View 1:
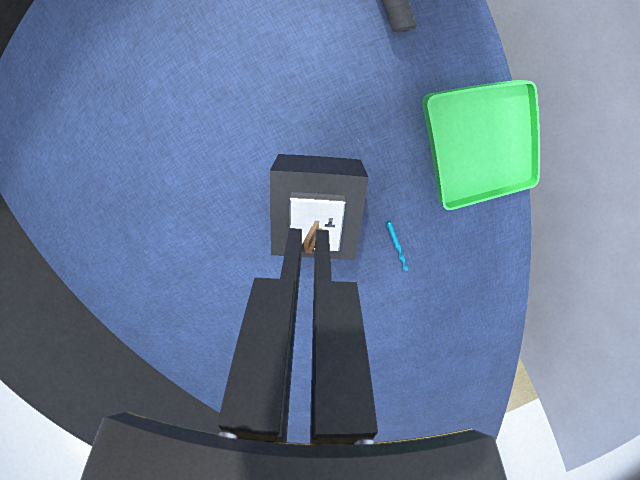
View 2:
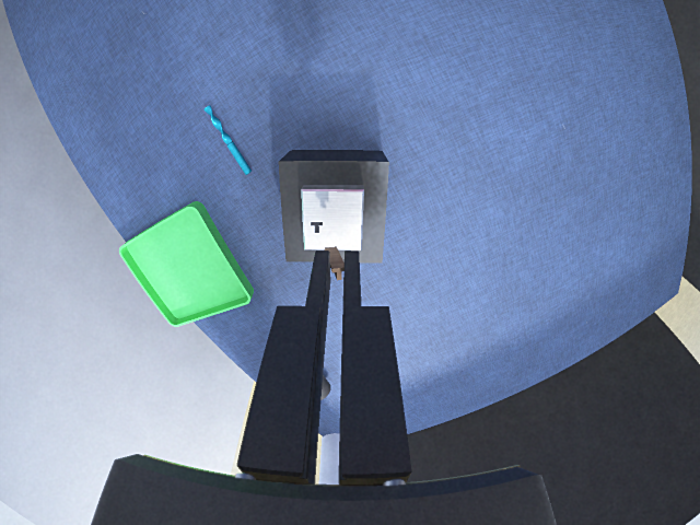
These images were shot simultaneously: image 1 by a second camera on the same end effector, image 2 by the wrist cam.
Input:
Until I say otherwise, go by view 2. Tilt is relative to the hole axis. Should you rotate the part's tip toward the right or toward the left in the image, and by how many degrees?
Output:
Toward the right, 13°

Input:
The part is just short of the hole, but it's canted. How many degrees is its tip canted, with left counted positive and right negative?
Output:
+13°

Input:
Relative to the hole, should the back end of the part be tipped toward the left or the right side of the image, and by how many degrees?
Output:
Toward the left side, 13 degrees

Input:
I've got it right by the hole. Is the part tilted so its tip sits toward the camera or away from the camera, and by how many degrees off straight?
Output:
Tip away from the camera, 3°

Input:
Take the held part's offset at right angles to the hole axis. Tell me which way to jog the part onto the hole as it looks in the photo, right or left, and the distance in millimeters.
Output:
Left, 11.7 millimeters

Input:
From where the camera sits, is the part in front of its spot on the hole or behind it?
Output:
behind

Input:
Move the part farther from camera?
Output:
No

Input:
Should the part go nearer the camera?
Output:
Yes
